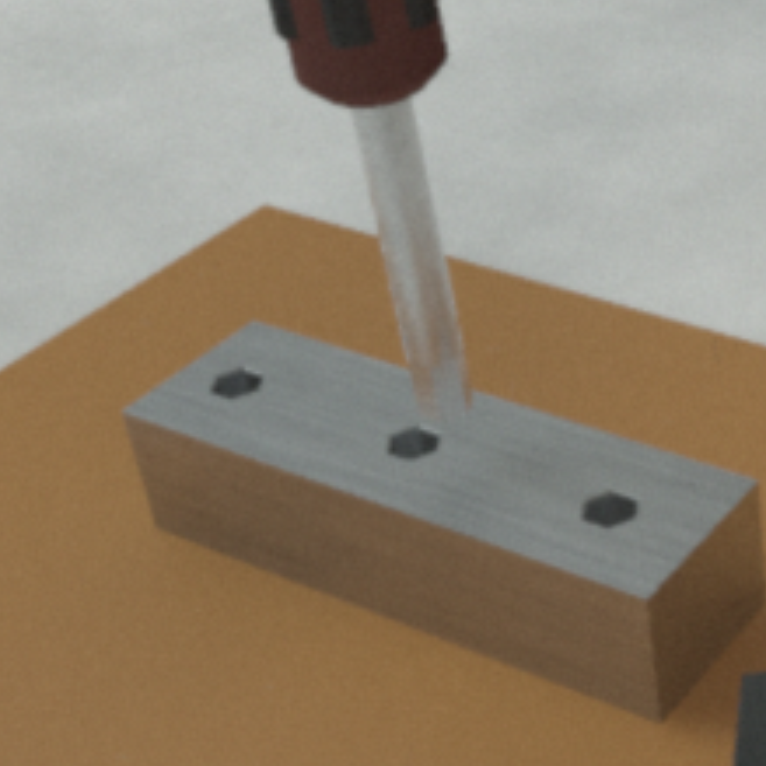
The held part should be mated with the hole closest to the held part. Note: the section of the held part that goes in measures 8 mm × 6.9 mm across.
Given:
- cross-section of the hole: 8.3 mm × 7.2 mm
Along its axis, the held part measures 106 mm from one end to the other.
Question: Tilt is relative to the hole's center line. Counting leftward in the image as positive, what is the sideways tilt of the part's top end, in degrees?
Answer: 1.7°
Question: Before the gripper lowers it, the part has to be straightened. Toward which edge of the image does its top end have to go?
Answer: Right
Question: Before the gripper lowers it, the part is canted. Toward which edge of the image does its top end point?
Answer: Left
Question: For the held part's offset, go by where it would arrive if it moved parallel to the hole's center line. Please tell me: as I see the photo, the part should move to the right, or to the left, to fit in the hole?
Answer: To the left
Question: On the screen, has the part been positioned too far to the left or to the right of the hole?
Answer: It has been positioned too far to the right.
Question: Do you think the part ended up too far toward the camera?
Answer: Yes
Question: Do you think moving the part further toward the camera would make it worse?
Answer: Yes
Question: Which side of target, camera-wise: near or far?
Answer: Near.
